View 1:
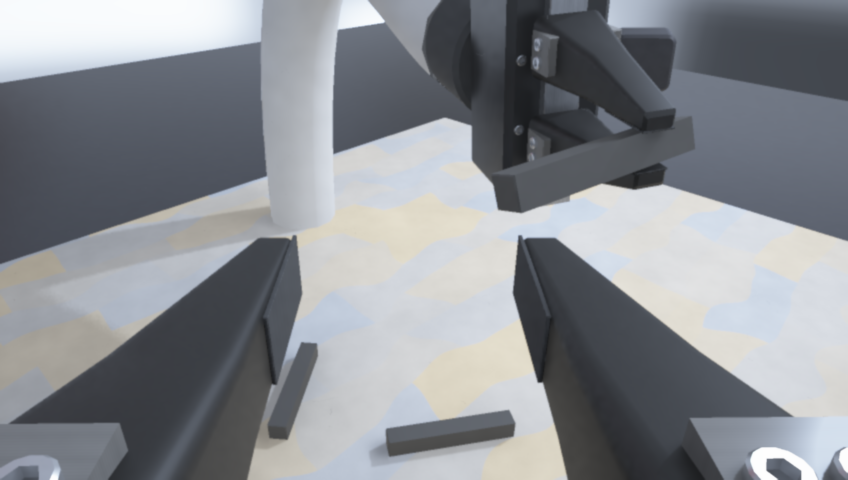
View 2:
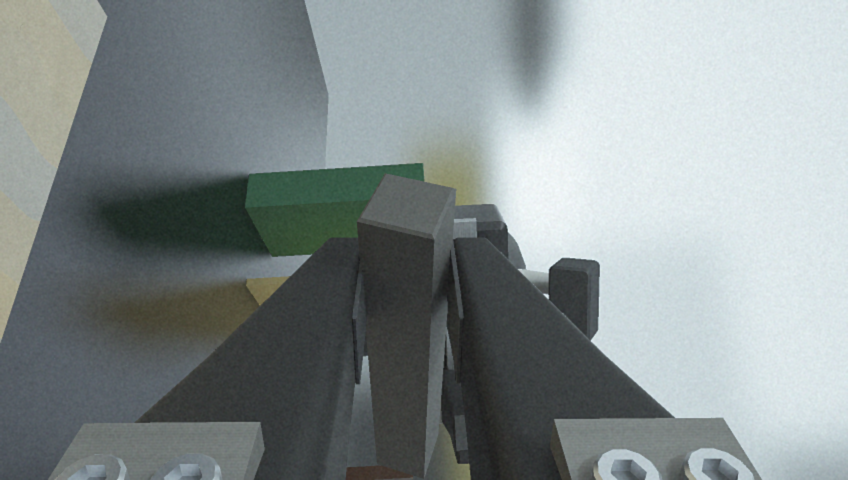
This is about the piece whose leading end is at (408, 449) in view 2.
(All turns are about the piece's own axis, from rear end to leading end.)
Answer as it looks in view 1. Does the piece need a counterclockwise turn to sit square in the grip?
No
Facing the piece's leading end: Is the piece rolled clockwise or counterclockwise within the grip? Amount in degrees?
Counterclockwise, 19 deg
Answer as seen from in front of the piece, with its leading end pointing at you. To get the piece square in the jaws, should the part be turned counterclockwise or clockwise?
Clockwise
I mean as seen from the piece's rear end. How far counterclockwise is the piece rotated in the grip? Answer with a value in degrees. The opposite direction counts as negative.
-19
